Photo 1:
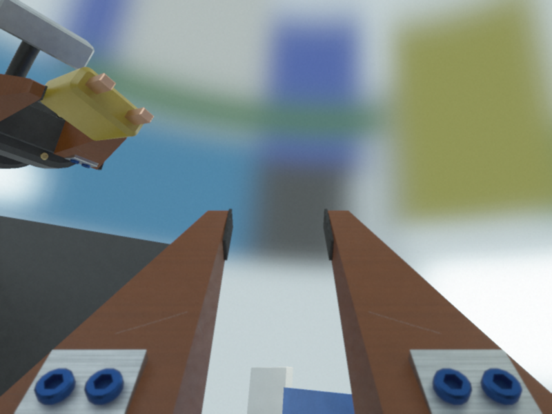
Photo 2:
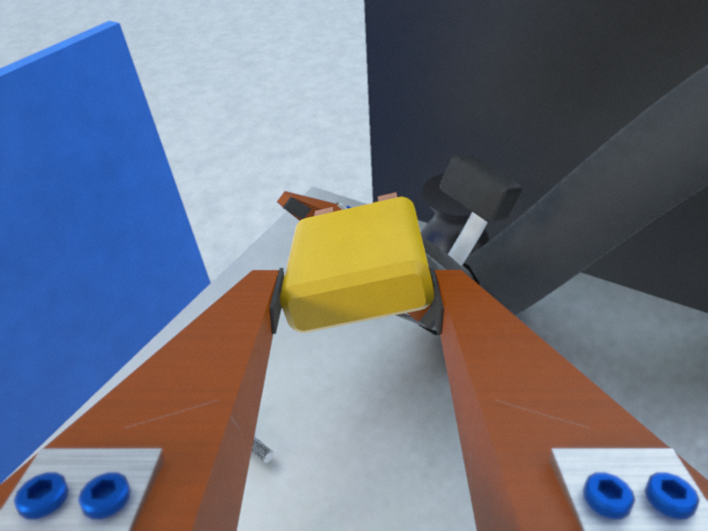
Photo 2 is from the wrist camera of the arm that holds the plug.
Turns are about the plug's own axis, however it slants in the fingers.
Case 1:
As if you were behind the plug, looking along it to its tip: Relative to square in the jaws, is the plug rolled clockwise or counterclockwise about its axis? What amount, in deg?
counterclockwise, 14 degrees
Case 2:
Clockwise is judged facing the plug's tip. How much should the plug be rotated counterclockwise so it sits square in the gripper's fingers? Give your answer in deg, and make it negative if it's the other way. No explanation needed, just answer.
14
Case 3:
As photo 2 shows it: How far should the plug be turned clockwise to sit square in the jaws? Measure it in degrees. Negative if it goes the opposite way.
14
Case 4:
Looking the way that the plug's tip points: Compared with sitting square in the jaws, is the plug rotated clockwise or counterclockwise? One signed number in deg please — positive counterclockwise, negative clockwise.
14
